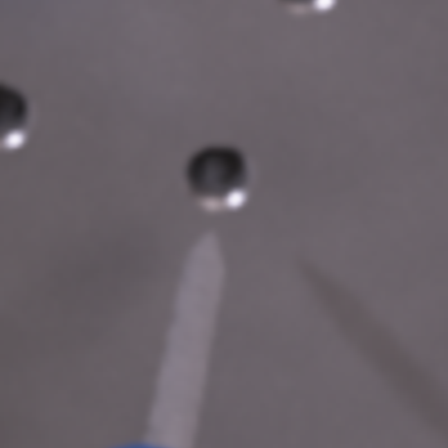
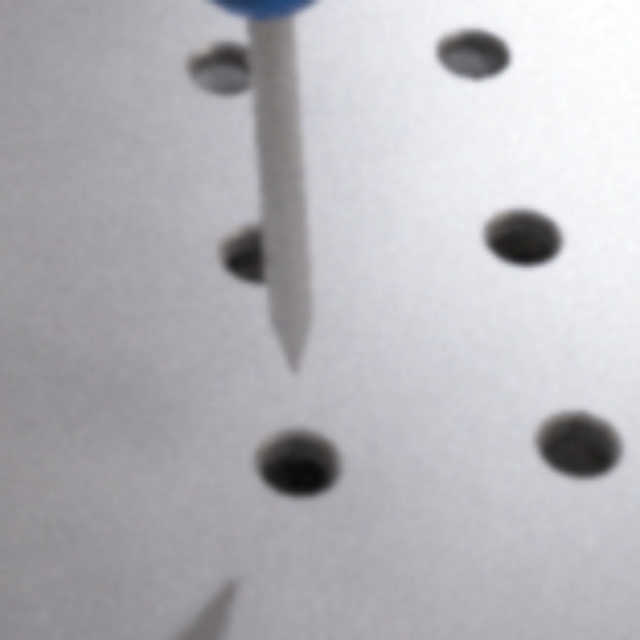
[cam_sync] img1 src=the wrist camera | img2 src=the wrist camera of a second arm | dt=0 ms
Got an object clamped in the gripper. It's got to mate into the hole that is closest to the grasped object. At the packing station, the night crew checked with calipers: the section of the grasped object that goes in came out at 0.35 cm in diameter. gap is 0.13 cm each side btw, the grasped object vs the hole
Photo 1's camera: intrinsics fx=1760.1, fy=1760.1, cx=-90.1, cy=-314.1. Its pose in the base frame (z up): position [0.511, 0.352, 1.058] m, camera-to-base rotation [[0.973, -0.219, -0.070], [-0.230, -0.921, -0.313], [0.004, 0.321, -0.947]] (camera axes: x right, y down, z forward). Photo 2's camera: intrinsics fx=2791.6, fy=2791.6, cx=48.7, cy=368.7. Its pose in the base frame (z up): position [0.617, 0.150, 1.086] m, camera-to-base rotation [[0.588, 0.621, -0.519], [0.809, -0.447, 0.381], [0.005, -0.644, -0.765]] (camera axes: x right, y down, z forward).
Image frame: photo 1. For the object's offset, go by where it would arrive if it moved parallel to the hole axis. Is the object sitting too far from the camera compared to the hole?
No
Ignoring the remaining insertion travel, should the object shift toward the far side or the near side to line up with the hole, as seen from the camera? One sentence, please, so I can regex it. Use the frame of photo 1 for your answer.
It should shift toward the far side.
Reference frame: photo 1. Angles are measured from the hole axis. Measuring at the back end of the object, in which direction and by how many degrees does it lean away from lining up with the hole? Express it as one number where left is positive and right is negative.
+16°
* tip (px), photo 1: x=211, y=231
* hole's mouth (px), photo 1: x=218, y=176
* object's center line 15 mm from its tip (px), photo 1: x=190, y=336
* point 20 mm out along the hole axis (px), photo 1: x=257, y=311
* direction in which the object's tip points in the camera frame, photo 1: [0.27, -0.31, 0.91]
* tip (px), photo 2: x=295, y=372
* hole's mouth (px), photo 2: x=298, y=463
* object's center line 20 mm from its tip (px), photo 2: x=279, y=151
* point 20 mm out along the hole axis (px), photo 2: x=317, y=296
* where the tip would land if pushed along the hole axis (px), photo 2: x=287, y=443
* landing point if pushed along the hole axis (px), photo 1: x=196, y=176
